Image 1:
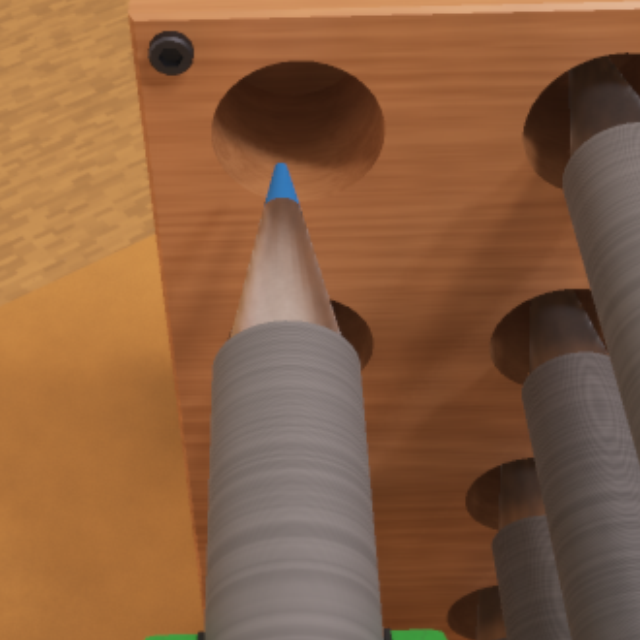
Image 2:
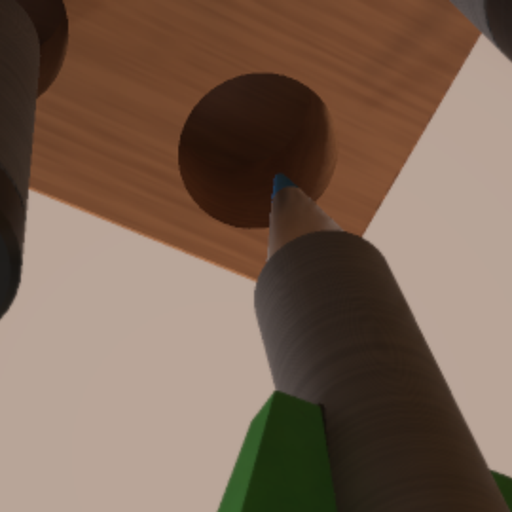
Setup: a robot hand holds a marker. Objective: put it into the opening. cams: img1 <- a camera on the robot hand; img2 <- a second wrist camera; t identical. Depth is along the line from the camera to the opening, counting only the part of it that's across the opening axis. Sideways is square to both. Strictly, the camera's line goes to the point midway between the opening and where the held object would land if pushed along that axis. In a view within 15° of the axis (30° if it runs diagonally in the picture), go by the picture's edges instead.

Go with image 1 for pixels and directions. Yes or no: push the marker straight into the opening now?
Yes. It's lined up and straight, so guide it straight in.
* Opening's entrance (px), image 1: (298, 134)
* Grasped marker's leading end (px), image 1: (280, 167)
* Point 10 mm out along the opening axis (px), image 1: (300, 177)
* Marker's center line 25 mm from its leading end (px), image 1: (284, 288)
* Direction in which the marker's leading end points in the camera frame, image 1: [-0.02, -0.72, 0.69]
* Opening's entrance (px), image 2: (258, 153)
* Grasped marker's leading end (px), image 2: (280, 178)
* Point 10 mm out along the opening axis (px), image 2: (266, 177)
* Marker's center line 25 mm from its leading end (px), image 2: (305, 247)
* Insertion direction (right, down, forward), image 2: [-0.10, -0.57, 0.82]
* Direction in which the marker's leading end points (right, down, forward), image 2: [-0.10, -0.57, 0.81]
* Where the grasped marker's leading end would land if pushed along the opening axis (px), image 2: (273, 160)
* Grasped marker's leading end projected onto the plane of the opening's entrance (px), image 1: (279, 135)
